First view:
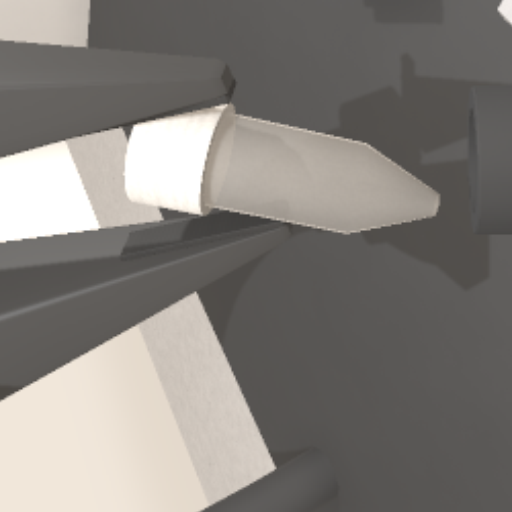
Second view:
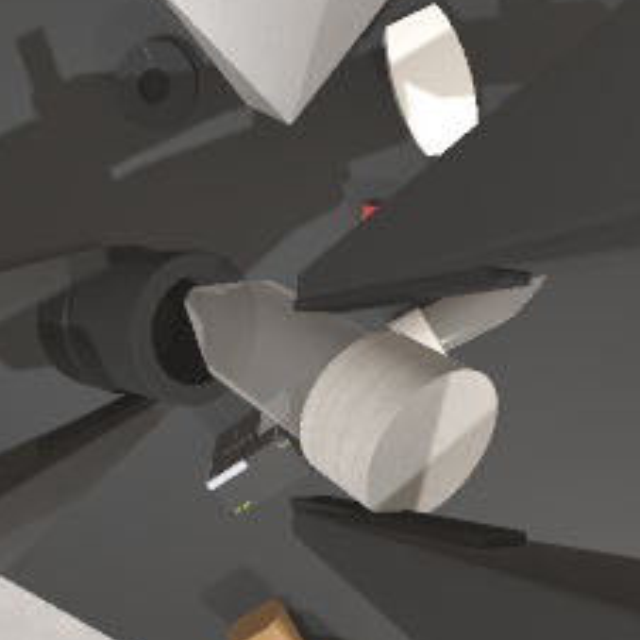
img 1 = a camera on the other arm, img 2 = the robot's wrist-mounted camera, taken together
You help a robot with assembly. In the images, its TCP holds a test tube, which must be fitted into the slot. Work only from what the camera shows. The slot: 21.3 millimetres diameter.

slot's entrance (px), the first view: [472, 160]
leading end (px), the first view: [436, 205]
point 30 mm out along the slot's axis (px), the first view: [323, 164]
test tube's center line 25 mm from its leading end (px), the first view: [310, 178]
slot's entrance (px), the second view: [198, 330]
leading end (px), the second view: [195, 299]
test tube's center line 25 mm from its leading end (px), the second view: [283, 354]
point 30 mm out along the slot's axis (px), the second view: [310, 346]
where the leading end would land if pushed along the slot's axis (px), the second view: [172, 297]
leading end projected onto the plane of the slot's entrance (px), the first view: [473, 204]
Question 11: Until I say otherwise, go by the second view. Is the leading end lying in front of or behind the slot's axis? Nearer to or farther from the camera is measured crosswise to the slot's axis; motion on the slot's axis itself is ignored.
in front
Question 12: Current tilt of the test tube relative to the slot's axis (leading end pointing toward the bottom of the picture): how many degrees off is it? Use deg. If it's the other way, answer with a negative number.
-17
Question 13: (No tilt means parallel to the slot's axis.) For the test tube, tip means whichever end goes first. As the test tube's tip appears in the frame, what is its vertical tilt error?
Tip tilted up
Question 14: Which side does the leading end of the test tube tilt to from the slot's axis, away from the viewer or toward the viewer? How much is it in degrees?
1 degree toward
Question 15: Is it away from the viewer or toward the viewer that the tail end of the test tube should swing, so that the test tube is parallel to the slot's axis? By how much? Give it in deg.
1 degree toward
